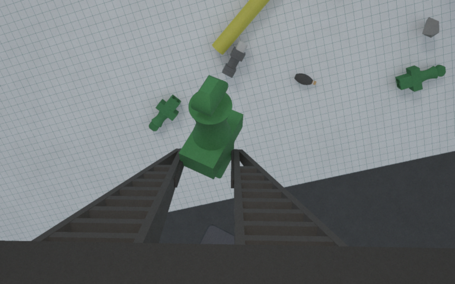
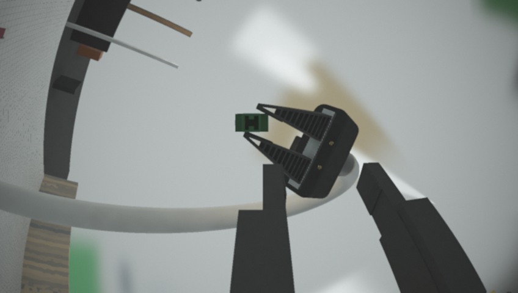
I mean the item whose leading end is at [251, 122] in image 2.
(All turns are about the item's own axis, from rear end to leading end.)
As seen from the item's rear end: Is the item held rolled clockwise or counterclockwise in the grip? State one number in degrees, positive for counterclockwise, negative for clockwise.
-25
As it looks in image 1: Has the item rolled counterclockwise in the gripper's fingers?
no
